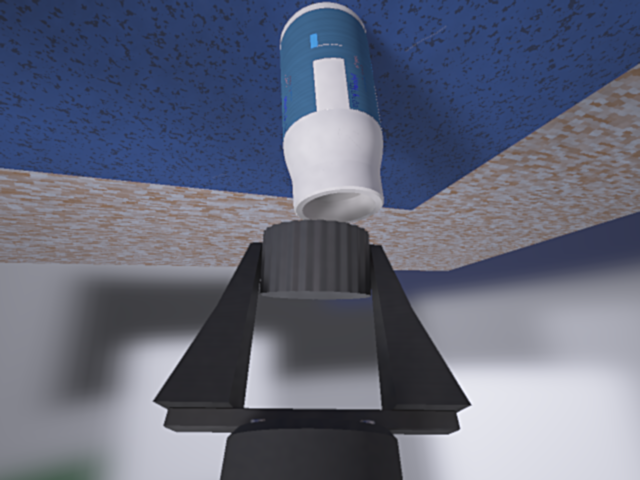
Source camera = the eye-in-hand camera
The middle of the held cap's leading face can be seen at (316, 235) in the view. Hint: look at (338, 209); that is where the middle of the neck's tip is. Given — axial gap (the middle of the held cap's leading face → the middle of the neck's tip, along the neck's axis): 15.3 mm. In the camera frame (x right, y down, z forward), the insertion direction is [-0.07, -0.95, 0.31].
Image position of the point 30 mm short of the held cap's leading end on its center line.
(315, 294)

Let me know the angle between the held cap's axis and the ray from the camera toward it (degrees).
75°

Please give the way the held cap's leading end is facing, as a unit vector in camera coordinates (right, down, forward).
[0.01, -0.97, 0.25]

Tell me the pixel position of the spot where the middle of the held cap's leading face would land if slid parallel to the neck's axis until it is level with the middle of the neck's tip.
(314, 208)

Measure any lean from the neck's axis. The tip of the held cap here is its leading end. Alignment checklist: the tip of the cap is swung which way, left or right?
right

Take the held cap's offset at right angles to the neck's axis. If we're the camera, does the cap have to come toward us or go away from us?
away from us

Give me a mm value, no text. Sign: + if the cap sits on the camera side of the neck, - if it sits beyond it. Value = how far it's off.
3

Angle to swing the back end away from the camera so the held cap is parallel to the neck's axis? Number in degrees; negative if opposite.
-3

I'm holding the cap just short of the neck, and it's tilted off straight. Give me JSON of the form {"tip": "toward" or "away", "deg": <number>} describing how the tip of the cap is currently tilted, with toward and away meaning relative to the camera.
{"tip": "toward", "deg": 3}

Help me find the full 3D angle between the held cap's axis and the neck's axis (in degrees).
6°
